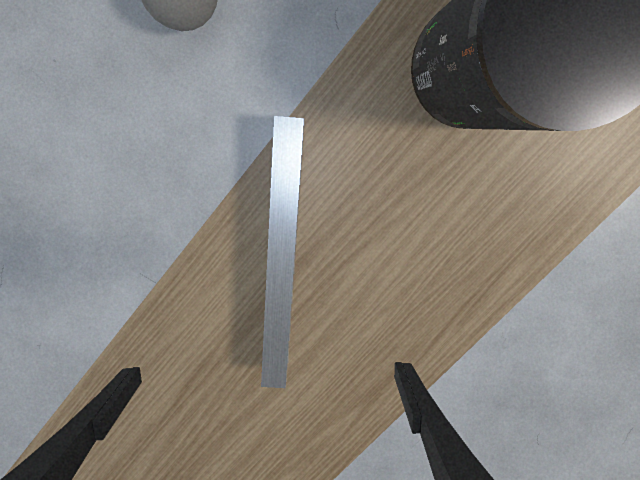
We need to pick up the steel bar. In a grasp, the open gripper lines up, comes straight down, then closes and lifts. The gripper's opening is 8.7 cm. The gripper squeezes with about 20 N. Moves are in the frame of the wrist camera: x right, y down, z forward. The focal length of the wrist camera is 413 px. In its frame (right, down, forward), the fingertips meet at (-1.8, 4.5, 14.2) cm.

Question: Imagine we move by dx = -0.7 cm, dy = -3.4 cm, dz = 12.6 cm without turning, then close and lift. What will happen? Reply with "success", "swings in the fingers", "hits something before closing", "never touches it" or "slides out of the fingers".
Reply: success

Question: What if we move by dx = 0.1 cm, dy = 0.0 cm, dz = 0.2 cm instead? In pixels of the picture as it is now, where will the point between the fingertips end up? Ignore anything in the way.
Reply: (270, 370)

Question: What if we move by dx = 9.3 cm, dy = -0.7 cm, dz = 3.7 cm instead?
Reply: (492, 328)

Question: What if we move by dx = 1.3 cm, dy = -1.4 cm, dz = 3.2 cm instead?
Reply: (307, 315)

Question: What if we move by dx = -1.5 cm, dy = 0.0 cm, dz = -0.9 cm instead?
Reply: (217, 380)
